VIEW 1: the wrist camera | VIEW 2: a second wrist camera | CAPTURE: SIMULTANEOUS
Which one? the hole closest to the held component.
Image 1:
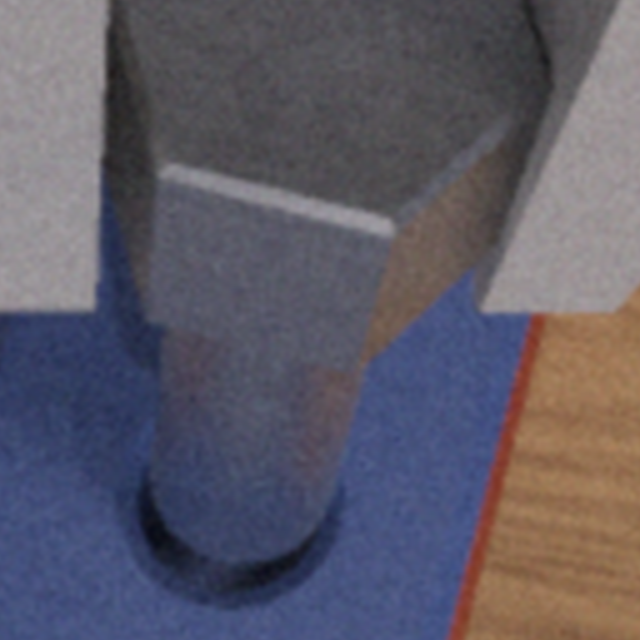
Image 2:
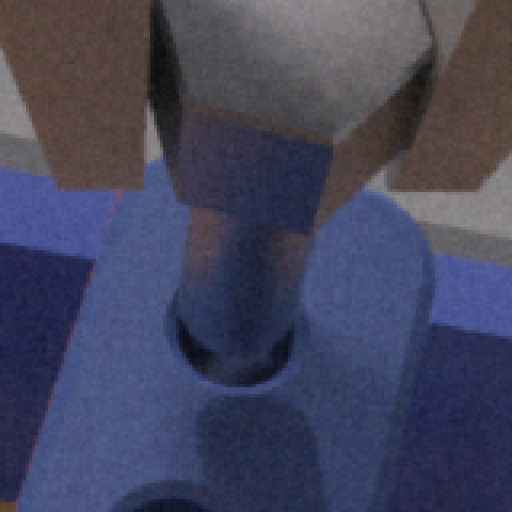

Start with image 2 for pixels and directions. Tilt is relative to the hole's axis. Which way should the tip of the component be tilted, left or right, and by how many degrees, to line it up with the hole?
Left, 2 degrees

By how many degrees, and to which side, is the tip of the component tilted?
2° to the right

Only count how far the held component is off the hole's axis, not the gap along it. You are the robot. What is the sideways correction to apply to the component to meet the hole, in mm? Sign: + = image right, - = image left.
+0.7 mm

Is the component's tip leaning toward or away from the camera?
It's leaning away from the camera.

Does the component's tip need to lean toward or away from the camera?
It needs to lean toward the camera.
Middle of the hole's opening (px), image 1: [229, 497]
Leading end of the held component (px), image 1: [241, 477]
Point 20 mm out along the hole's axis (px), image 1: [228, 415]
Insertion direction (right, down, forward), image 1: [0.06, 0.21, 0.98]
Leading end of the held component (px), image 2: [237, 301]
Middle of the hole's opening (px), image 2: [237, 327]
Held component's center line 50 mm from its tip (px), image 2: [286, 39]
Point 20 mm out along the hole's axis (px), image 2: [267, 224]
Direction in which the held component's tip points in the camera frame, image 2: [0.00, 0.32, 0.95]
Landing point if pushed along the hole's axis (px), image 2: [230, 327]
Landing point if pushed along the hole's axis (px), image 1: [241, 497]

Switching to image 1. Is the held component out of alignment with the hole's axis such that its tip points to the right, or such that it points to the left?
Left
